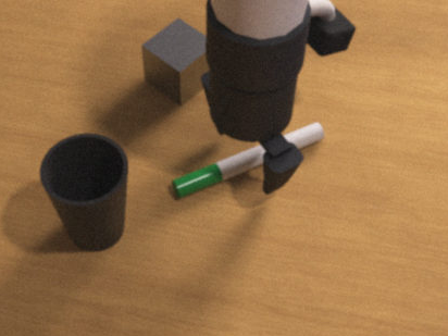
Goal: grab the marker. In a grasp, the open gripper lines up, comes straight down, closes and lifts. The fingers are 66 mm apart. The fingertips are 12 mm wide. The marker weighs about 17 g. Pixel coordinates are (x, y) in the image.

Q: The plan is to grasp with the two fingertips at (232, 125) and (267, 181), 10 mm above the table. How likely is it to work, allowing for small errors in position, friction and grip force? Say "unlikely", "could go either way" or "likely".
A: could go either way
